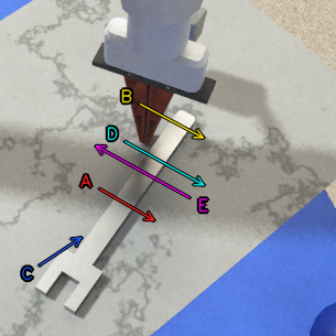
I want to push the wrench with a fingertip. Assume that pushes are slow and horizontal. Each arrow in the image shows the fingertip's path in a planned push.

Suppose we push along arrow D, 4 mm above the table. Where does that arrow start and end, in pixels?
From (124, 141) to (203, 184)

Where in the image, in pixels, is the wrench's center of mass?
(119, 211)

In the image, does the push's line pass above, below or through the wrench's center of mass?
Above it

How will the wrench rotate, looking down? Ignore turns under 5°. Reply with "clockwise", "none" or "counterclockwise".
clockwise
